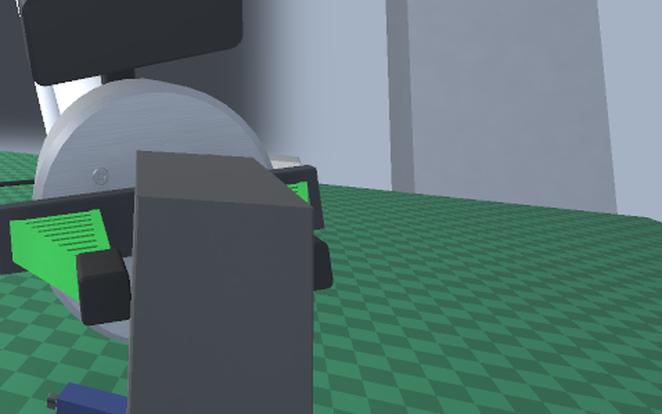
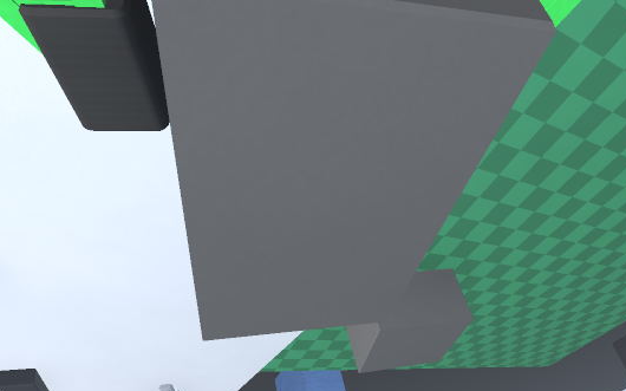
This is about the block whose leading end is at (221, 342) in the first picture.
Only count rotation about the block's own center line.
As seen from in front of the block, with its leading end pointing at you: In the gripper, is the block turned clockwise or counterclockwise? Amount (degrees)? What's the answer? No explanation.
8.7 degrees clockwise
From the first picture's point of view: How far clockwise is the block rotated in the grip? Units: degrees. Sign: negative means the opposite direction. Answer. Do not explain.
8.7
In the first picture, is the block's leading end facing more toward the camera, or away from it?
toward
